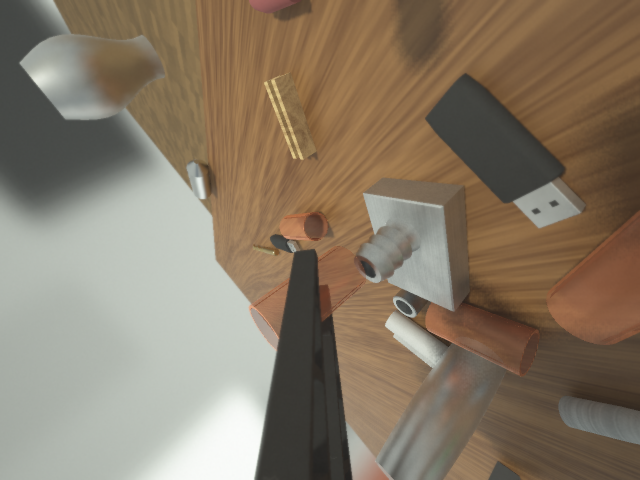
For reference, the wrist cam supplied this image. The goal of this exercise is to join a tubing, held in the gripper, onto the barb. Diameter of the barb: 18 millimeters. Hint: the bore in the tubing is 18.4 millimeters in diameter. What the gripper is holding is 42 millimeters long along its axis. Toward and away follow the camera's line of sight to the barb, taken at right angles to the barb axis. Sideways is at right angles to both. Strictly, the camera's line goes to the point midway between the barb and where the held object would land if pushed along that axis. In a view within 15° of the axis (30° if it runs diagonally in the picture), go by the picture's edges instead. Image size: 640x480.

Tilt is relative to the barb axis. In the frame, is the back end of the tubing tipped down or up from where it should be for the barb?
up
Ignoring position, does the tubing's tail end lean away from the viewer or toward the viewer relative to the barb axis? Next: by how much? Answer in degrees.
toward, 7.8°
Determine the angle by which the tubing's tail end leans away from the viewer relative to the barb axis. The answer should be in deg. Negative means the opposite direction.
-7.8
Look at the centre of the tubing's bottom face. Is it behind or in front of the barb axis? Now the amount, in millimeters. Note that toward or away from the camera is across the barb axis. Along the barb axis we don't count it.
behind, 7 mm
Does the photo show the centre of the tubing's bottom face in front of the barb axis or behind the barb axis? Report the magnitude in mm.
behind, 7 mm
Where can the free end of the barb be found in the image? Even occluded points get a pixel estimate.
[366, 269]
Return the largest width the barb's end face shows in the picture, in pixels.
35 px
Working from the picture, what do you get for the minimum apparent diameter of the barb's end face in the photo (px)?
16 px
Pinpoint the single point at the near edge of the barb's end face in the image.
[373, 263]
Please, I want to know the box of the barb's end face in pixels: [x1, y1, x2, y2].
[353, 255, 380, 282]
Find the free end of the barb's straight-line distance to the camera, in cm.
11.3 cm
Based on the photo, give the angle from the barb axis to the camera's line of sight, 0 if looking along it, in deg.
63.2°
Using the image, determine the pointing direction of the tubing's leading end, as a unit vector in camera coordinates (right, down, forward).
[0.72, -0.47, 0.51]
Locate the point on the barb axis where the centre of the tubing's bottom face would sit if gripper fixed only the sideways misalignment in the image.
[362, 273]
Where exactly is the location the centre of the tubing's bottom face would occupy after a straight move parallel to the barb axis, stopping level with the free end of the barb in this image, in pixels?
[351, 263]
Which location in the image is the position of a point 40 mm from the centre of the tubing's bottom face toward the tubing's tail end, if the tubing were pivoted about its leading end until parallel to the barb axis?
[274, 334]
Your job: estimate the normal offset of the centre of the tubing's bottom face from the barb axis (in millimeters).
9 mm
